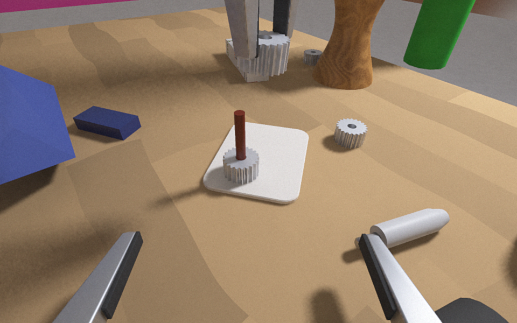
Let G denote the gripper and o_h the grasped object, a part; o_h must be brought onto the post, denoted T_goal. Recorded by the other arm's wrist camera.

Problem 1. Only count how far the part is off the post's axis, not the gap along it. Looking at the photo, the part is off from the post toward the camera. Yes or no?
Yes
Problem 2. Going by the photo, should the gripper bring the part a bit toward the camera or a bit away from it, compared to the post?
A bit away from the camera, 6.5 mm.
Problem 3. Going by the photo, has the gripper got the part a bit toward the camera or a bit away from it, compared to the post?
A bit toward the camera, 6.5 mm.
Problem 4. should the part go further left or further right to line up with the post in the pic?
further left
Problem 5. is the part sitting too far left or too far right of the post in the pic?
too far right
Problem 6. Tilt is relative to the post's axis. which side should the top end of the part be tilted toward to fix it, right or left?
left
